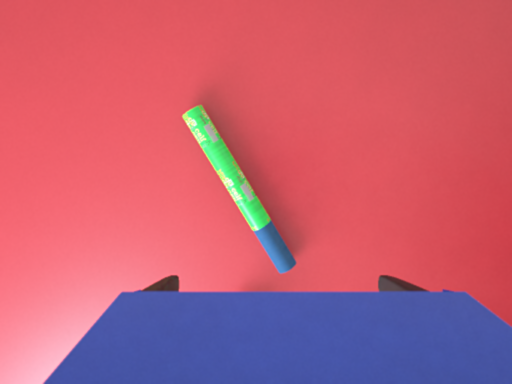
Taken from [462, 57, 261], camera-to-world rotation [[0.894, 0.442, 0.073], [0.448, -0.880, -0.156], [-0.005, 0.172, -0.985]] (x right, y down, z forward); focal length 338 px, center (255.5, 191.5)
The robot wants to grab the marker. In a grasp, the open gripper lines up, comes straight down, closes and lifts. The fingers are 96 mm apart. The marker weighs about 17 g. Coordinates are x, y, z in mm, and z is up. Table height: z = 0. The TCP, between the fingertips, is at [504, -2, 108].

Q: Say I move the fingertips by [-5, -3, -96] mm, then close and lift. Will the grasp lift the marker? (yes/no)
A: no

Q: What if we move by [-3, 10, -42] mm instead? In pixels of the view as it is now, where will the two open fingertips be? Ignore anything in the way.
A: [198, 235] and [358, 235]

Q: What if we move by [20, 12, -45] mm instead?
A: [233, 248] and [390, 248]

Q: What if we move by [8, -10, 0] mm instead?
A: [185, 306] and [382, 305]

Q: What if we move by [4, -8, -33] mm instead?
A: [193, 273] and [357, 273]

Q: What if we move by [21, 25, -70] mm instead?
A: [245, 220] and [386, 220]

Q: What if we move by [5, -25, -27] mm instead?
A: [179, 301] and [346, 301]

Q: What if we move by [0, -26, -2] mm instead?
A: [159, 325] and [351, 324]

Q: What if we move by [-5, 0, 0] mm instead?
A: [170, 278] and [369, 278]
